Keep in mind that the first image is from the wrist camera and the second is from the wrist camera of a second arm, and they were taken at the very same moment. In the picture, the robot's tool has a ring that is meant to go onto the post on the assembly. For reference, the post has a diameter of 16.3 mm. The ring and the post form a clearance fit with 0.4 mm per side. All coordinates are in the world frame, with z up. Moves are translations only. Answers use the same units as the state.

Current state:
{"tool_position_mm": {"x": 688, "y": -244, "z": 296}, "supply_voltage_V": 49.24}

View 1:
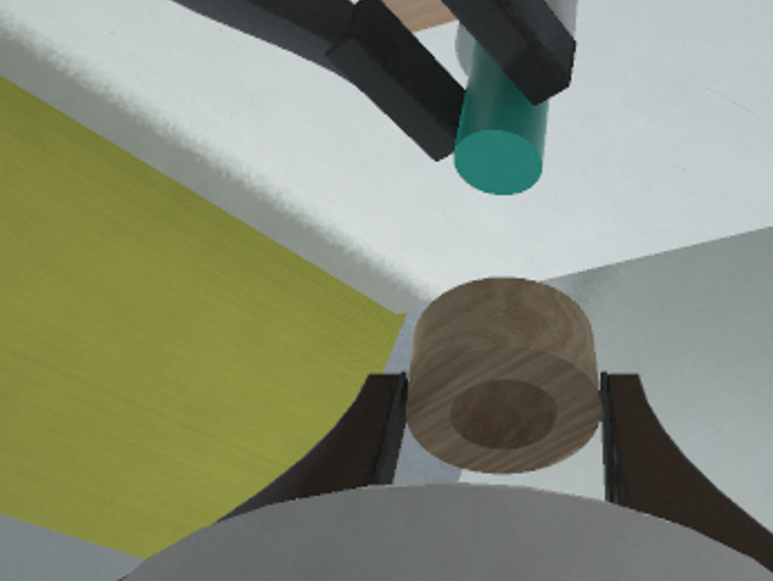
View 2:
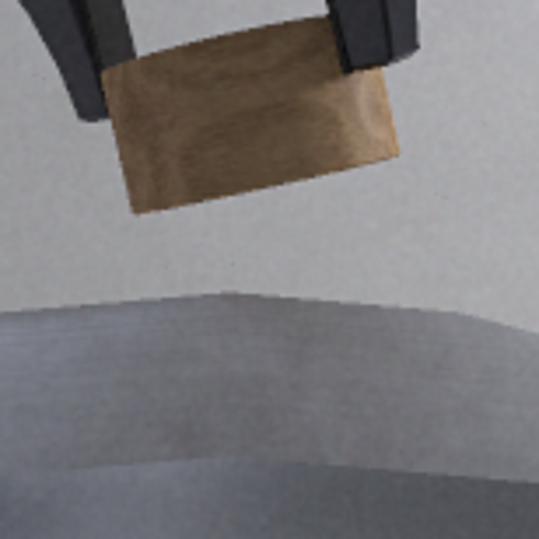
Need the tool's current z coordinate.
296 mm
